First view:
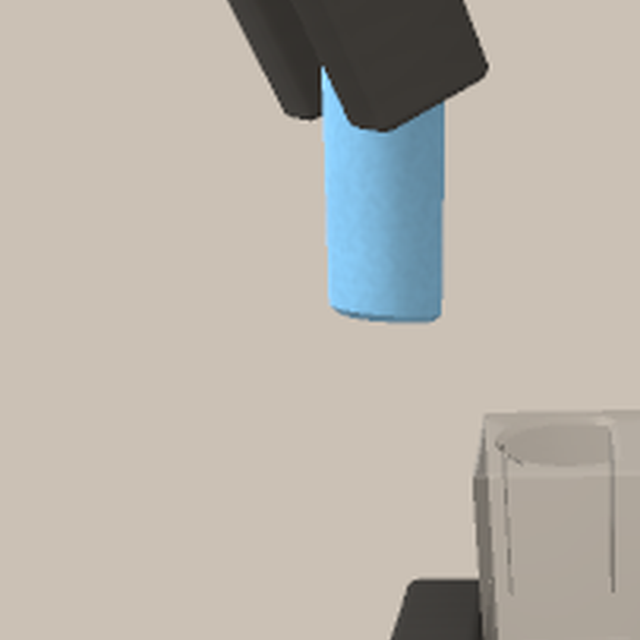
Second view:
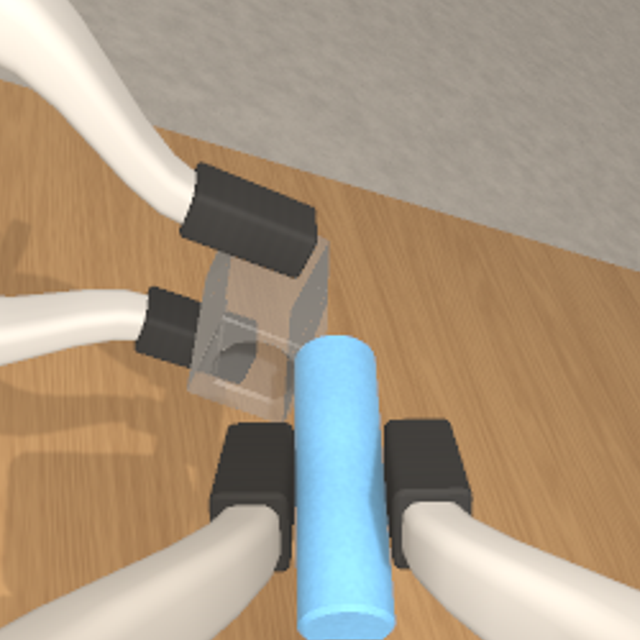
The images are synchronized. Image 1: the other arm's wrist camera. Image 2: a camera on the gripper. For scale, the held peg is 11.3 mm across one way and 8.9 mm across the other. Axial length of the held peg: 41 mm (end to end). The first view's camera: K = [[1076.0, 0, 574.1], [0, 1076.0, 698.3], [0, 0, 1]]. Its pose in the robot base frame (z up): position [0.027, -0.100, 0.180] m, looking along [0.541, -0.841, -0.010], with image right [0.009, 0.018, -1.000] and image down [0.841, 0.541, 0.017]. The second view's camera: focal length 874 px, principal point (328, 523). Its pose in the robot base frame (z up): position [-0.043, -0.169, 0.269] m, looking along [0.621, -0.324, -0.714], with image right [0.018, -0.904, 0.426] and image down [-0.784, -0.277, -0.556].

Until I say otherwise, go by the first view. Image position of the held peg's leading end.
(392, 314)
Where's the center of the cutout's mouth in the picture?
(570, 439)
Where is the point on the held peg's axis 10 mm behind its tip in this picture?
(391, 193)
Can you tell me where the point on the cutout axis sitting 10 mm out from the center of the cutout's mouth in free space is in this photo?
(568, 327)
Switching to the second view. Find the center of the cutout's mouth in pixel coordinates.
(254, 375)
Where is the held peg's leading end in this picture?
(334, 360)
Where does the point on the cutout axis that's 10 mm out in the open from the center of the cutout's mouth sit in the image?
(250, 420)
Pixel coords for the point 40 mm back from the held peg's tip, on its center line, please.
(346, 621)
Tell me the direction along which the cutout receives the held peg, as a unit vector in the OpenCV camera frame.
[0.01, -0.78, 0.63]
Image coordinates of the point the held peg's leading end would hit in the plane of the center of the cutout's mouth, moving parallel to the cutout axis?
(335, 315)
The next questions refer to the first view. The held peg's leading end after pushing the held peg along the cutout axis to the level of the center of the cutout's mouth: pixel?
(403, 420)
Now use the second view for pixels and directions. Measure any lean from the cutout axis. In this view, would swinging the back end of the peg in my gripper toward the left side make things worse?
No
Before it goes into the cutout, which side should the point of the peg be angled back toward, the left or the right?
It should be angled back toward the right.
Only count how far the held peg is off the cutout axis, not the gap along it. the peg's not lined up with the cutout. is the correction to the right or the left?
to the left
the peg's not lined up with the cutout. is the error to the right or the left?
to the right
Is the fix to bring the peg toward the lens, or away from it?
Away from the lens, 12.7 mm.
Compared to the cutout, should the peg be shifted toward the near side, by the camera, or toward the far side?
Toward the far side, 12.7 mm.
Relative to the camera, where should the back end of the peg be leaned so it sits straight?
Toward the camera
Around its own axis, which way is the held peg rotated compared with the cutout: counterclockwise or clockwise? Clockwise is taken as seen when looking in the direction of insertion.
counterclockwise
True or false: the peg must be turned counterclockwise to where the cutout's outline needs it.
False
